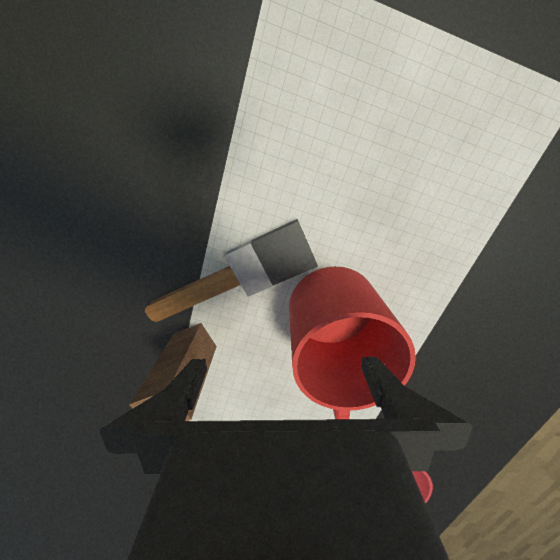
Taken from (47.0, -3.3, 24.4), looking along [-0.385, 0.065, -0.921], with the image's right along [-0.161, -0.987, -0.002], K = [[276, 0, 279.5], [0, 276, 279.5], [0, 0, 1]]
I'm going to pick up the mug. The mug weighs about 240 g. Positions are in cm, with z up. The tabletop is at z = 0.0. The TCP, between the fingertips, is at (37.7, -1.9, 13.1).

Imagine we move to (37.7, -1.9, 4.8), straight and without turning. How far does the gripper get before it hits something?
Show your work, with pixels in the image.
Path of the gripper's tip: (283, 362) to (282, 292)
Height above the table: 13.1 cm to 4.8 cm
After 4.5 cm, a finger hits the mug at (343, 314).
Answer: About 4.5 cm
